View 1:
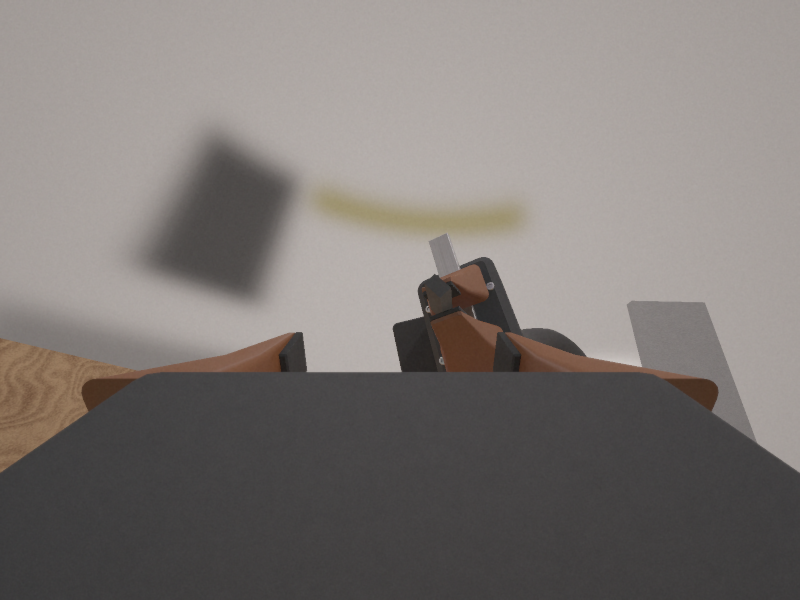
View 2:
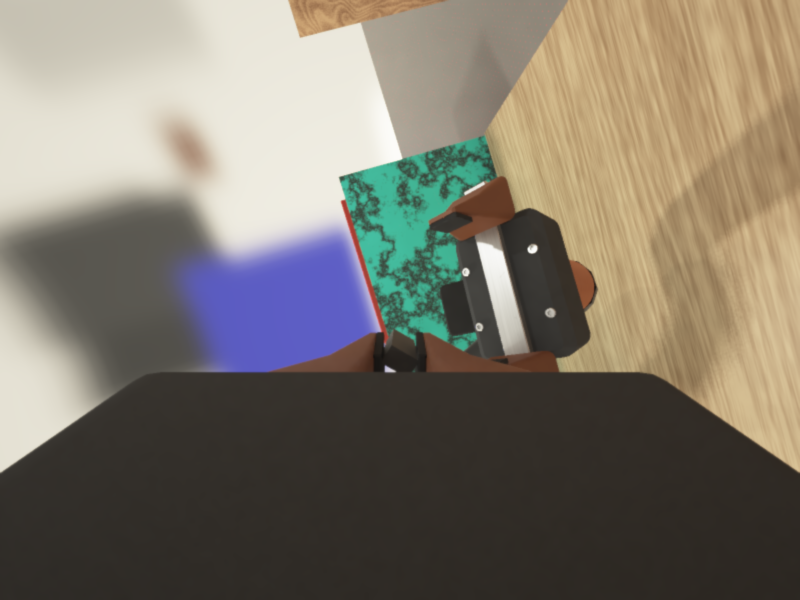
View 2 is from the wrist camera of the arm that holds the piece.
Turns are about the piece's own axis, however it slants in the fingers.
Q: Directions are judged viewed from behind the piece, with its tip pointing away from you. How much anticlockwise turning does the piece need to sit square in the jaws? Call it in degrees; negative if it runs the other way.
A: 30

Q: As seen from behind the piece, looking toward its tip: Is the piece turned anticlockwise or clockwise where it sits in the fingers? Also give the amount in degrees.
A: 30 deg clockwise

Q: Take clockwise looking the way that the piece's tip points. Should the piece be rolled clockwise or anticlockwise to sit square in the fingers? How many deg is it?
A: 30 deg anticlockwise

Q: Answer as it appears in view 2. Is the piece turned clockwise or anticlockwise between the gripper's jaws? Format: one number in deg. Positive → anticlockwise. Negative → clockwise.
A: -30
